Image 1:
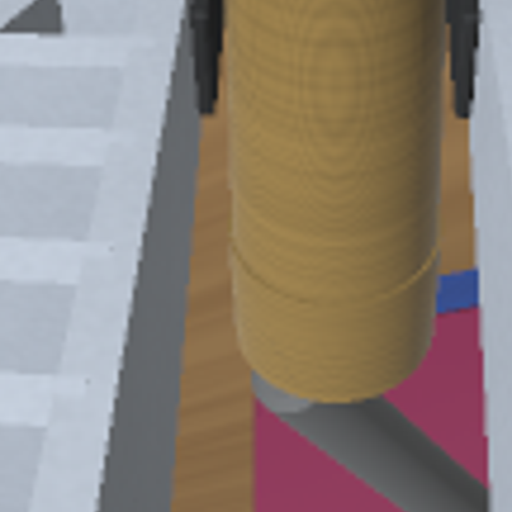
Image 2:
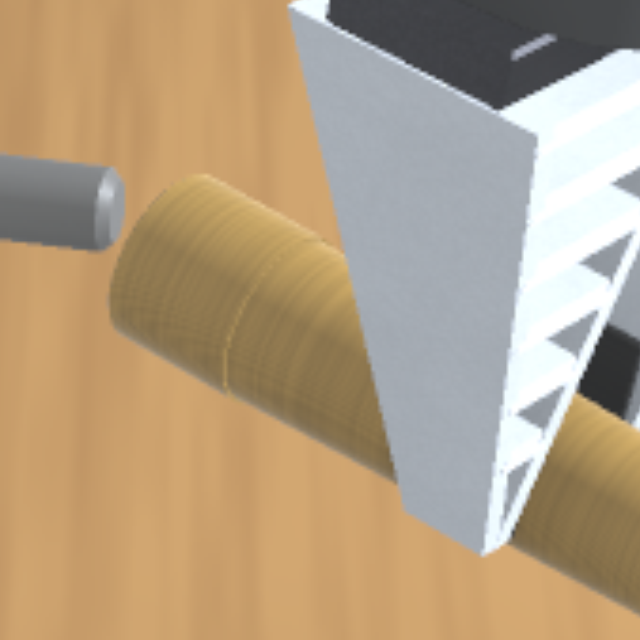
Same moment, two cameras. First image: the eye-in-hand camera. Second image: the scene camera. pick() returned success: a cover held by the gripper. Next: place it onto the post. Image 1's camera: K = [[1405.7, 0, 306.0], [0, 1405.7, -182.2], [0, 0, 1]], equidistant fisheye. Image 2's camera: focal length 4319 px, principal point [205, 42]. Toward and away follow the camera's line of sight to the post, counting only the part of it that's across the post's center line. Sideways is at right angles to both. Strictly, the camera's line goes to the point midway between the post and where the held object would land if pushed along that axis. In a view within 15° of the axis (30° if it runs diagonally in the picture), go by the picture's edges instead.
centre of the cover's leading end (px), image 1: [335, 322]
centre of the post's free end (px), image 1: [287, 367]
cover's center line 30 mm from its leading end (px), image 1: [335, 111]
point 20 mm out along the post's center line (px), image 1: [198, 291]
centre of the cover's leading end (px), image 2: [165, 255]
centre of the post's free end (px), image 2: [117, 211]
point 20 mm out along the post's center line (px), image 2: [297, 233]
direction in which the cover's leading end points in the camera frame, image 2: [-0.78, -0.42, 0.47]
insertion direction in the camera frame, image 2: [-0.97, -0.11, 0.22]
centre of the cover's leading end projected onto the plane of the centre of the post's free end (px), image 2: [96, 246]
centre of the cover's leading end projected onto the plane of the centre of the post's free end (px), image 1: [363, 350]
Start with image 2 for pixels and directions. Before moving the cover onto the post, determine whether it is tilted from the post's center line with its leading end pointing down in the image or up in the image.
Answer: up
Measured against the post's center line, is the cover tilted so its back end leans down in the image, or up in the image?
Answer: down
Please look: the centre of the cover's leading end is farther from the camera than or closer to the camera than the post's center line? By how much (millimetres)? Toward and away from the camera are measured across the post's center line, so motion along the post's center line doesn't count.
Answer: closer, 7.6 mm
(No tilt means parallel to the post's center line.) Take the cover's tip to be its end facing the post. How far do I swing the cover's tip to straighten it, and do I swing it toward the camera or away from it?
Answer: 16°, toward the camera
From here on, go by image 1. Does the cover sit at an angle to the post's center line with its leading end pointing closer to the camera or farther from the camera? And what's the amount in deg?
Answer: farther, 7°
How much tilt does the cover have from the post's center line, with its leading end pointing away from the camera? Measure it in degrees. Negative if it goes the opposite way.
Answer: +7
